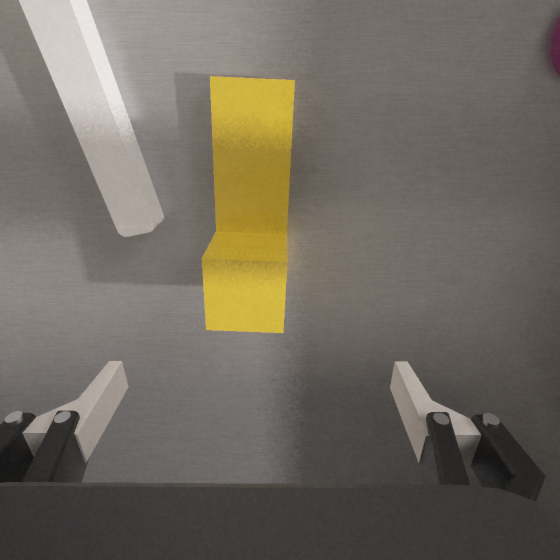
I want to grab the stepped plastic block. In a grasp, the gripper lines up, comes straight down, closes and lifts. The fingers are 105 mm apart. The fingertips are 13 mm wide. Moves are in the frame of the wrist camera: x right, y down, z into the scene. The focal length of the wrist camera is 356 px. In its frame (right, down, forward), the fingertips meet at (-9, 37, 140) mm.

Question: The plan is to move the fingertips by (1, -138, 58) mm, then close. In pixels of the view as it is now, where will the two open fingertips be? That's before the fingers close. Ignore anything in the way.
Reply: (172, 99) and (360, 98)

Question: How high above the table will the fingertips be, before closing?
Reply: 39 mm

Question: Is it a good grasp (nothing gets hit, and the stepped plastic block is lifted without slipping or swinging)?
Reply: No
